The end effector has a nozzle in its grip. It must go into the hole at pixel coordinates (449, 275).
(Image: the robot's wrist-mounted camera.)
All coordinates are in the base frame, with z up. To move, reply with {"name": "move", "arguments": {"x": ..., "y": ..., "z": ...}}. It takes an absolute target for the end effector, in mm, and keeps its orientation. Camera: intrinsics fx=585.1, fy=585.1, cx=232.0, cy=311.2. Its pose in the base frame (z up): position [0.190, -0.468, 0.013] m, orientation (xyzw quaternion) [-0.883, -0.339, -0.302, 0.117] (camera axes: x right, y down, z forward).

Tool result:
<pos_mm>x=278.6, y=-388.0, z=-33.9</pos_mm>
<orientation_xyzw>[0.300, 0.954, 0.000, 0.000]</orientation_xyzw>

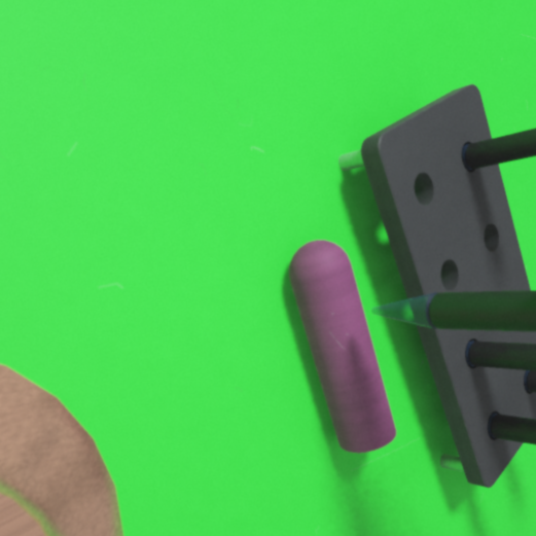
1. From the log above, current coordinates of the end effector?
x=278.6, y=-388.0, z=-33.9
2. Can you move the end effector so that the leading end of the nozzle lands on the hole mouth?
{"name": "move", "arguments": {"x": 306.9, "y": -347.2, "z": -42.5}}
